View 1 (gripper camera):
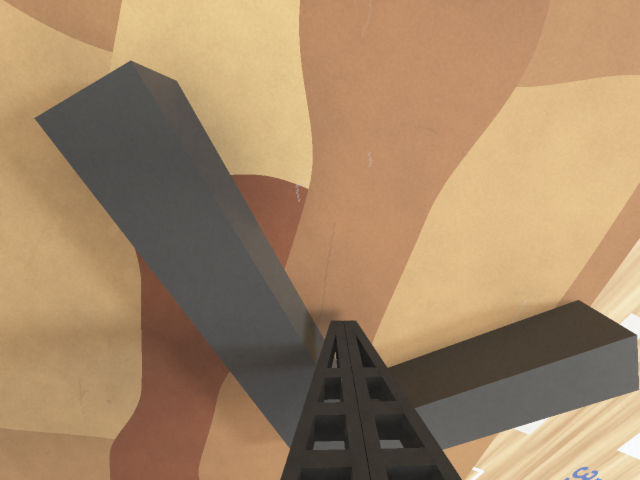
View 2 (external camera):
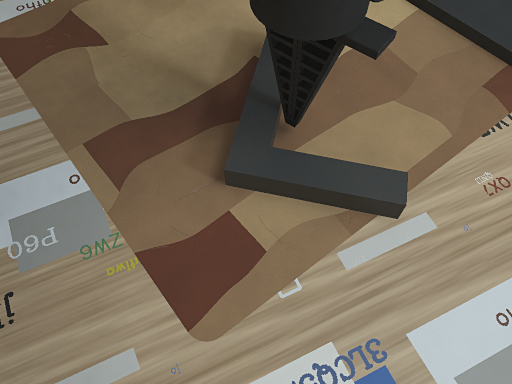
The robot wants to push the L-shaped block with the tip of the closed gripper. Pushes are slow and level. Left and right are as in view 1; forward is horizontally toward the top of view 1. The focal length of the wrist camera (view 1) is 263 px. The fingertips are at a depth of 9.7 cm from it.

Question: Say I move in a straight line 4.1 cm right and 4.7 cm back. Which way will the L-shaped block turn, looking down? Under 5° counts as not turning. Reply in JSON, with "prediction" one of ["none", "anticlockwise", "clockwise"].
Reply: {"prediction": "none"}

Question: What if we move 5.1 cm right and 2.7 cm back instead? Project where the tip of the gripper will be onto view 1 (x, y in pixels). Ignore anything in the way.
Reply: (465, 381)

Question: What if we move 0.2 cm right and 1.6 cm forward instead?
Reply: (349, 289)

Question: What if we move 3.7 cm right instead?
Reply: (443, 326)

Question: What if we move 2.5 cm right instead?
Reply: (411, 327)
